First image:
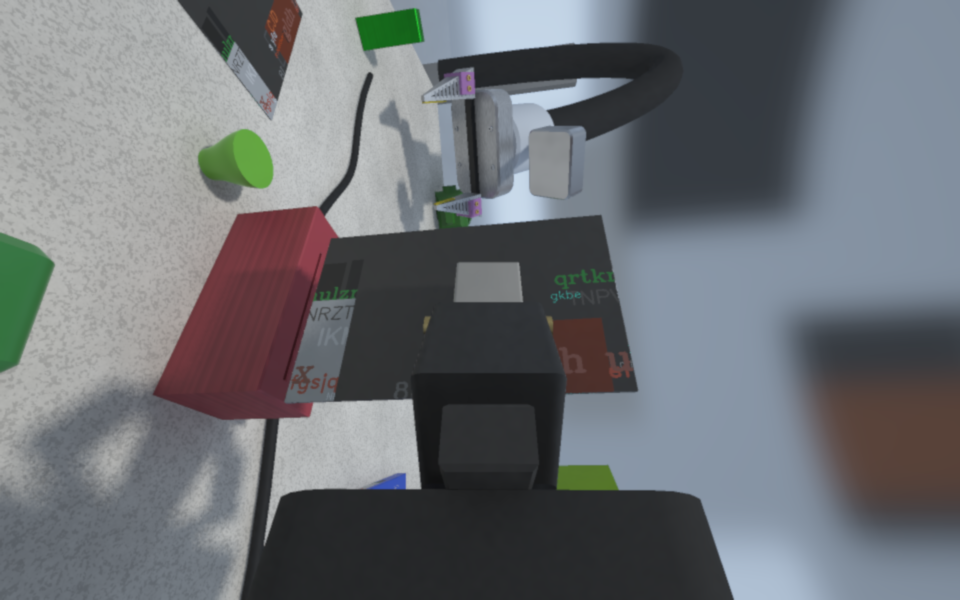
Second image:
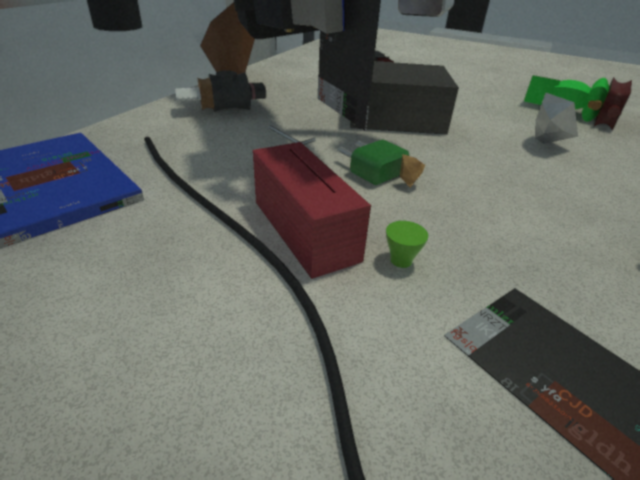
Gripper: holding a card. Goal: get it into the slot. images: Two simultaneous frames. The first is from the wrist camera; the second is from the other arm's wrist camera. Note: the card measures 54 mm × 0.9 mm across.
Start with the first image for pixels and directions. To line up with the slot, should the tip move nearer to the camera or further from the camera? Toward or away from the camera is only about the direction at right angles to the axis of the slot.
Further
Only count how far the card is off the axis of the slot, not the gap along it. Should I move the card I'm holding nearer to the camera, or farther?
I should move it farther.
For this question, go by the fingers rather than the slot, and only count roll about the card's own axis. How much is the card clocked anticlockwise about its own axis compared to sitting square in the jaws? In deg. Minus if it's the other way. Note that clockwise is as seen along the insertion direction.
9.6
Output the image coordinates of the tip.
(310, 310)
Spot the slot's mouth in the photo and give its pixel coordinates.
(305, 310)
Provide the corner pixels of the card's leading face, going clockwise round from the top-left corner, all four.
(329, 241), (330, 243), (287, 398), (285, 397)
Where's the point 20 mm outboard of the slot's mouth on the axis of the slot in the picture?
(355, 307)
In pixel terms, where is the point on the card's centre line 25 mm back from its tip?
(393, 305)
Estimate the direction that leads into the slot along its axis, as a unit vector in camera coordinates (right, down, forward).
[-0.99, 0.06, 0.12]
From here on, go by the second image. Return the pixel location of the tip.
(339, 113)
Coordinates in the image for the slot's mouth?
(310, 168)
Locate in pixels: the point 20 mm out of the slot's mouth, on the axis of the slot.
(311, 133)
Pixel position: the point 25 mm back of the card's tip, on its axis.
(343, 67)
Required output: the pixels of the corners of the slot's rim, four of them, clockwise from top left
(289, 149), (291, 148), (335, 191), (333, 191)
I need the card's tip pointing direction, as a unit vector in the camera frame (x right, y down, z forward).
[-0.04, 0.80, 0.60]
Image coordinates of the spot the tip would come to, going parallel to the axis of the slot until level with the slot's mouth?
(337, 148)
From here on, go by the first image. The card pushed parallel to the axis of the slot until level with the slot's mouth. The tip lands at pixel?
(244, 315)
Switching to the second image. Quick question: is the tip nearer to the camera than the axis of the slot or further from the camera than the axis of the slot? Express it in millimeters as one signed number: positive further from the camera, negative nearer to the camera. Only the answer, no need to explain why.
27.5
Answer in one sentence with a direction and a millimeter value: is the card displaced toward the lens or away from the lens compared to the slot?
It is displaced 27.5 mm away from the lens.
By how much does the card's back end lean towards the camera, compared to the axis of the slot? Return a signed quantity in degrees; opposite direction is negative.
-0.1
